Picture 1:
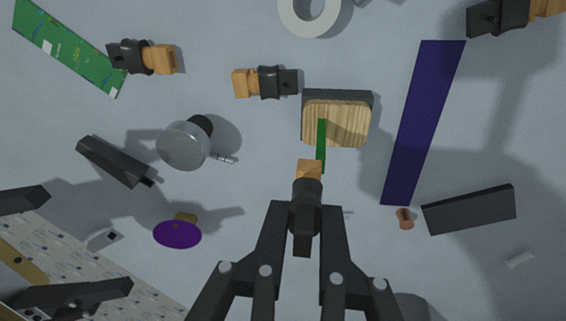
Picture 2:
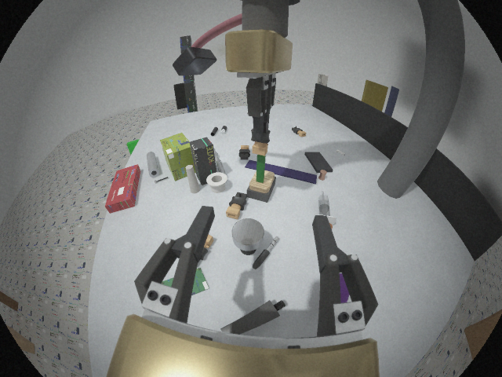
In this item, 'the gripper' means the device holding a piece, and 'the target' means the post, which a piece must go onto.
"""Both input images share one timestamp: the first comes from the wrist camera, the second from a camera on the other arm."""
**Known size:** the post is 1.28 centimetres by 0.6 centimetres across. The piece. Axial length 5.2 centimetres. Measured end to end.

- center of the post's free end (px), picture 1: [320, 166]
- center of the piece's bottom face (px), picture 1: [308, 173]
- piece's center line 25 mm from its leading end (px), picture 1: [306, 202]
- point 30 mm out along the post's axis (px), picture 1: [319, 200]
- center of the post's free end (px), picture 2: [261, 155]
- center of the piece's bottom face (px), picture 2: [259, 152]
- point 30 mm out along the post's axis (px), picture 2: [262, 138]
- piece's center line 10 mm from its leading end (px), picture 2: [260, 146]
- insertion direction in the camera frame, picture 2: [-0.01, 0.73, 0.68]
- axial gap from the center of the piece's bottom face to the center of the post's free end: 8 mm
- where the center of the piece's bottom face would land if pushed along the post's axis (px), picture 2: [259, 157]
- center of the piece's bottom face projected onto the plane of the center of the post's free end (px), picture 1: [309, 165]
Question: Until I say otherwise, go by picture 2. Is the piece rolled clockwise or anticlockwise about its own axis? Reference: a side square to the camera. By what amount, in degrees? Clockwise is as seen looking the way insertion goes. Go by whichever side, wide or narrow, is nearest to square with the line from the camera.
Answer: Unclear from this view: somewhere between 44° clockwise and 9° clockwise. I'd look again from closer, or from another side.
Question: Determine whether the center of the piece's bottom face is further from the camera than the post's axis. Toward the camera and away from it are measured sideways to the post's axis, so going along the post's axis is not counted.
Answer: no
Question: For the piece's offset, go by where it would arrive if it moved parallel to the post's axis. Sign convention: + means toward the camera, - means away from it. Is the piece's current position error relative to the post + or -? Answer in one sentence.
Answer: The error is +.
